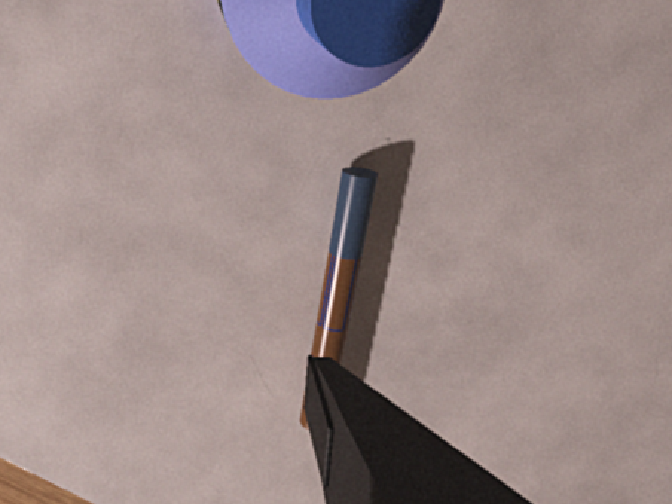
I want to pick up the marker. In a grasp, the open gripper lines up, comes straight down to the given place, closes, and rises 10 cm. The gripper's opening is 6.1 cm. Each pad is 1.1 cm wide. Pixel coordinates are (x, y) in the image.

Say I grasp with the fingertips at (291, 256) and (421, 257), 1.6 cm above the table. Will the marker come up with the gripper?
No.
